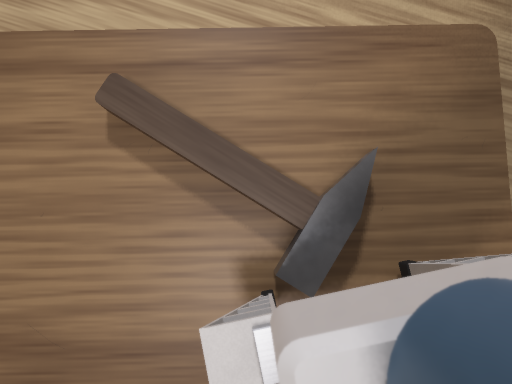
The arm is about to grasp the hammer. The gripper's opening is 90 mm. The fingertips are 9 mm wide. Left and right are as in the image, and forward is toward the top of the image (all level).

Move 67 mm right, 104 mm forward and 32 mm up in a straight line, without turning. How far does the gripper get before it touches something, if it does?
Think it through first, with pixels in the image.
Path of the gripper's tip: (337, 284) to (449, 125)
Height above the table: 8 mm to 41 mm
After 12 mm, a finger hits the hammer at (282, 278).
Answer: About 12 mm
